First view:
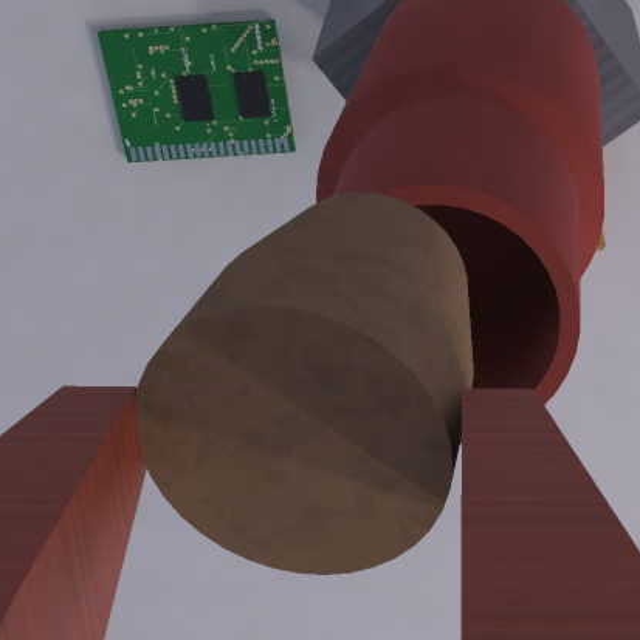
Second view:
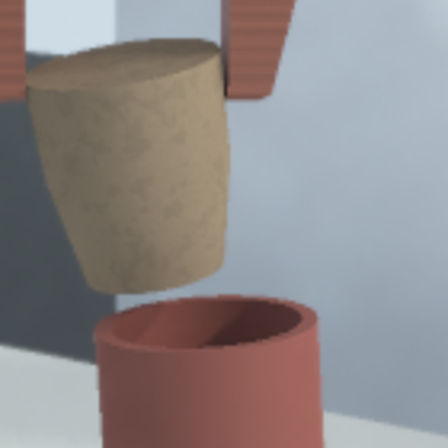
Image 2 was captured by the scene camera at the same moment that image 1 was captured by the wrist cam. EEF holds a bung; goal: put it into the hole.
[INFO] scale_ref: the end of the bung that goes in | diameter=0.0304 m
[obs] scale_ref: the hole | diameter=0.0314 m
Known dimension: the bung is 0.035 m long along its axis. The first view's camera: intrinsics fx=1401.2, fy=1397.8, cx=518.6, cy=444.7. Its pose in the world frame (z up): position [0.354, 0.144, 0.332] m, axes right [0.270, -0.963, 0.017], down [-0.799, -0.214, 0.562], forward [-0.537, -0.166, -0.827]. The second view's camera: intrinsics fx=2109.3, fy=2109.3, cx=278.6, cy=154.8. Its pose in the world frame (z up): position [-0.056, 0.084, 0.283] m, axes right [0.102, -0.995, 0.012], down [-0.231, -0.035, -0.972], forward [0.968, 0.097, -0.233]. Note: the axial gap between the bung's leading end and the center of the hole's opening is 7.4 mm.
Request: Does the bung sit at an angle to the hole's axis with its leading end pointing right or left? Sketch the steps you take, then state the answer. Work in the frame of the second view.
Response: Leading end at (155, 269)
30 mm back along its center line: (126, 95)
If it were straight, that would be at (144, 90)
The difference has a component of 17.8 px left
At about 6.17 px/mm, that's 17.8 / 6.17 = 2.9 mm
Its back end leans asin(2.9 / 30) = 6° that way, so its leading end points right
=> right
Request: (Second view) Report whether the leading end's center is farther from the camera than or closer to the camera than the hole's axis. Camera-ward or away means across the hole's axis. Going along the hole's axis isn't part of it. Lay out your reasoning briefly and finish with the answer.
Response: The second view: leading end at (155, 269), hole at (206, 322)
The first view: leading end at (372, 281), hole at (437, 321)
Let g be the gap along the axis, d the offset away from the second view's camera, and s the offset to the right in the second view
s ≈ -7.7 mm
In the second view it looks 9.2 mm out along the axis: 0.97 g + 0.25 d = 9.2
In the first view it looks -3.2 mm out along the axis: 0.43 g - 0.9 d - 0.09 s = -3.2
Solving: g = 7.5 mm, d = 7.9 mm
=> farther
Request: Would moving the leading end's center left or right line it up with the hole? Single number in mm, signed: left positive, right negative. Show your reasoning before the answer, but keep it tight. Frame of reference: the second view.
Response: Leading end at (155, 269), hole at (206, 322)
Gap along the axis ≈ 7.4 mm
Pushed straight in, it lands at (158, 313)
Its miss has a component of 47.1 px left
Scale that way ≈ 6.09 px/mm
Offset = 47.1 / 6.09 = 7.7 mm
=> -7.7
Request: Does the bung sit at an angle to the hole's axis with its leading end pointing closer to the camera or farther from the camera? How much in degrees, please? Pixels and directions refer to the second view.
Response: farther, 5 degrees
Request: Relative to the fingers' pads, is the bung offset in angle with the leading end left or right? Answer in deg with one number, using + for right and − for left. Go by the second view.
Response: 10
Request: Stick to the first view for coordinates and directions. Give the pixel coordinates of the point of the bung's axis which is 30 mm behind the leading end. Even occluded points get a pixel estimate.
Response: (306, 418)
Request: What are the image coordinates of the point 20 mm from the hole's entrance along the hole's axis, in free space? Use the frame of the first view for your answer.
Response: (422, 396)
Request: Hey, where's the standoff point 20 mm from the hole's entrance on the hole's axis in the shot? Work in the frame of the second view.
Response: (199, 202)
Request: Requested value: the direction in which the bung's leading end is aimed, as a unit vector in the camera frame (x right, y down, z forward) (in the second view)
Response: [0.14, 0.95, 0.27]
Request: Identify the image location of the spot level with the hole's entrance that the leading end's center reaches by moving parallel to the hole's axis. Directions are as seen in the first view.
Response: (380, 257)
